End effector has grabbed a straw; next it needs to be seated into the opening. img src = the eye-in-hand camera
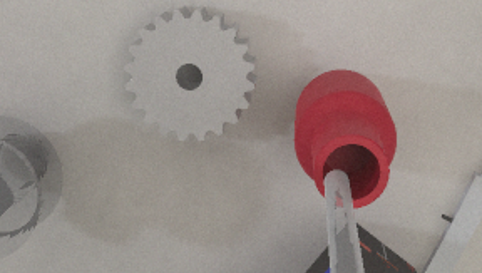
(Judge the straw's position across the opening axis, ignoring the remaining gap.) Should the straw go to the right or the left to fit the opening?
It should go to the right.
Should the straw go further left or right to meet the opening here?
right
